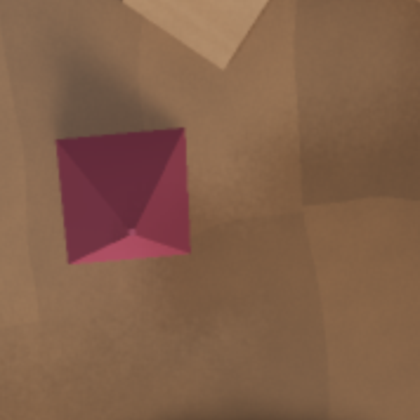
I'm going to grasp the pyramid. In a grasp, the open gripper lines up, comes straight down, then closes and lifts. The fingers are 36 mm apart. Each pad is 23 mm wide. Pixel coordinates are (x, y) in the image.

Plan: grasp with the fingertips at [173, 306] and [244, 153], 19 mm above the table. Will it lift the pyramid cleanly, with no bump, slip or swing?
No.
